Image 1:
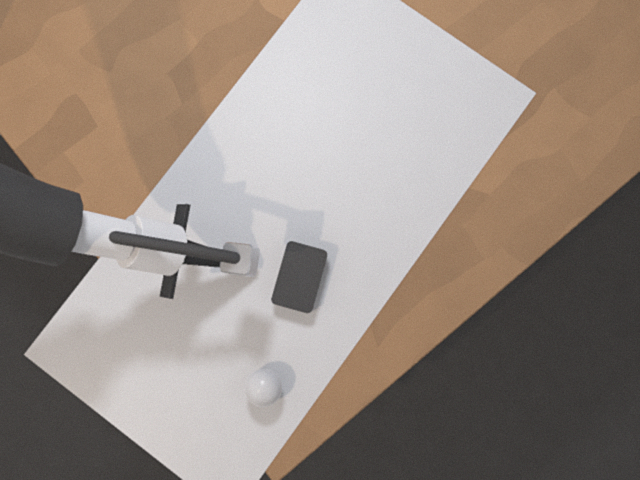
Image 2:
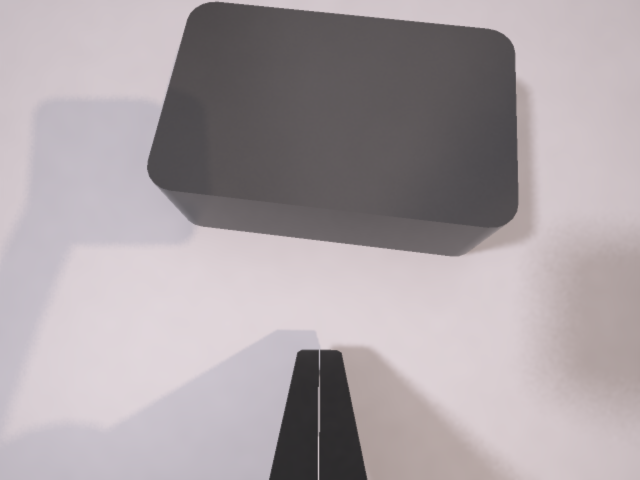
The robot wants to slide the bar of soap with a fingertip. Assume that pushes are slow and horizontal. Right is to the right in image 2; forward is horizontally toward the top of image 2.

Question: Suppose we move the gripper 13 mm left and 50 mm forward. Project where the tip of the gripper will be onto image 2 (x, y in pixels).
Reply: (270, 169)

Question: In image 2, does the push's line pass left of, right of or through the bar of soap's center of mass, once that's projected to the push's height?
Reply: Left of it

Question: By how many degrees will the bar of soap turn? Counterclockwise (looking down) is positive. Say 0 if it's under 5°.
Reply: -18
